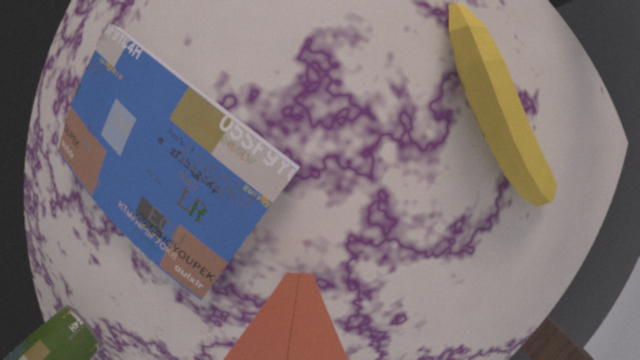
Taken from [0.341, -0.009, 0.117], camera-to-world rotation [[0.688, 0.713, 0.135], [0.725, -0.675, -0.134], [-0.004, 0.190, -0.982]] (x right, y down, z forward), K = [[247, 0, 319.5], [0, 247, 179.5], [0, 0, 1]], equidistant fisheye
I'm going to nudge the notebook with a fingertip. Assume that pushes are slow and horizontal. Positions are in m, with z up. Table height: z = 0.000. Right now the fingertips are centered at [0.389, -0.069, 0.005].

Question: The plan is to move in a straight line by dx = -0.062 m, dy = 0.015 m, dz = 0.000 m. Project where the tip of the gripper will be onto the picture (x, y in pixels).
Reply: [231, 179]

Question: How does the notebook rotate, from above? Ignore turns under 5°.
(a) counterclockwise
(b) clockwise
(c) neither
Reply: a
